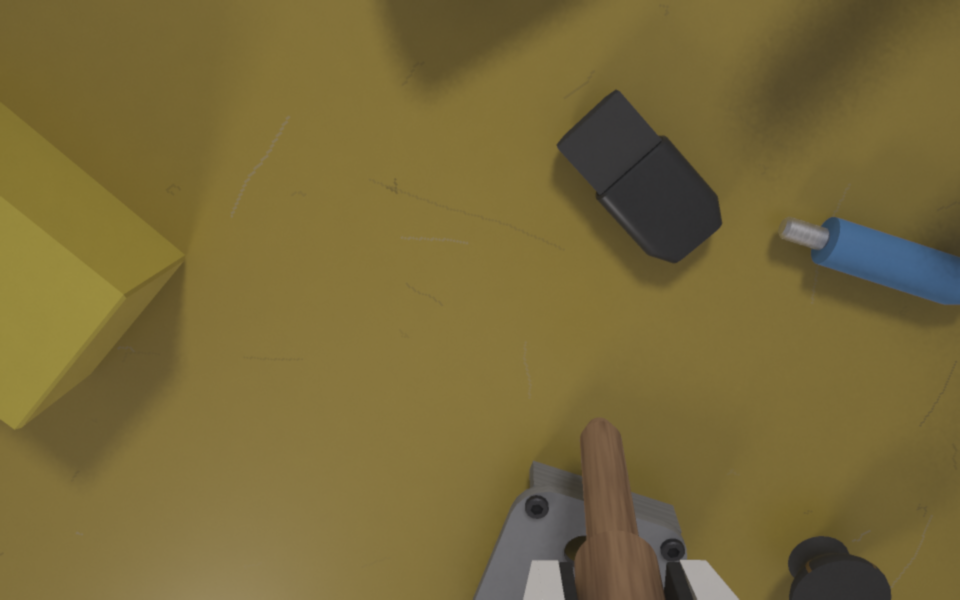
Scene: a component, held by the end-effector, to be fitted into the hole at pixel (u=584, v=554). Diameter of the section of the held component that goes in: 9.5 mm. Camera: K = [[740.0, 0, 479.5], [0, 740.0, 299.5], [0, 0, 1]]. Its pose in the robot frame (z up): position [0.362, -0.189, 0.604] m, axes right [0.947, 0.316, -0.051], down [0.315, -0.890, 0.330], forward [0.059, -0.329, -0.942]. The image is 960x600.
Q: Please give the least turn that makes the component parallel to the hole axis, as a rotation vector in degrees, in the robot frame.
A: [-1, 2, 0]

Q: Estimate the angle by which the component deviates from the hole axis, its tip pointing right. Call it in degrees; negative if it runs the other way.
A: +2

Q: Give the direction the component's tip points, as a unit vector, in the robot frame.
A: [0.04, 0.01, -1.00]

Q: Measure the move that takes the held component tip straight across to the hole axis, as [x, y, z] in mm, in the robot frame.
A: [13.6, -42.0, 0.0]

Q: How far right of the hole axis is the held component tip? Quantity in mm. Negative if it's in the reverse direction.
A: +8.4

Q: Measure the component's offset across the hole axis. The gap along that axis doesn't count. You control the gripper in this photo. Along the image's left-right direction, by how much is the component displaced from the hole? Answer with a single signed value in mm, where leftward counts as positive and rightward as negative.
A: -8.4 mm

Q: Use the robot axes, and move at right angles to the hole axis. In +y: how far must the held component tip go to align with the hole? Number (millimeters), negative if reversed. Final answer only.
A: -42.0

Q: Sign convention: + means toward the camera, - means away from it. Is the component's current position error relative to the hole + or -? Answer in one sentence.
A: The error is +.

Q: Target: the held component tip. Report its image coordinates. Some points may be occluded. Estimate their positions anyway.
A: (599, 428)

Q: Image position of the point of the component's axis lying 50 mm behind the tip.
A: (616, 571)

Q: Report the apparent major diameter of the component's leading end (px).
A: 24 px

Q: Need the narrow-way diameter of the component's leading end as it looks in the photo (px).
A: 21 px

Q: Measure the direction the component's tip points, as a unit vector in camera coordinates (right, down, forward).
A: [0.09, -0.33, 0.94]

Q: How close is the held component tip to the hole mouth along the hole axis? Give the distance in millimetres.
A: 10.6 mm

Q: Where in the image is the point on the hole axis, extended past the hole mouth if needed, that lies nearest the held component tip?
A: (588, 581)

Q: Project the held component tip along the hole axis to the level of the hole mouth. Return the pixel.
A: (594, 407)

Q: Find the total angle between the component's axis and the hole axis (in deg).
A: 2 degrees

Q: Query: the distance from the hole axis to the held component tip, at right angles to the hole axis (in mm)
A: 44.2 mm
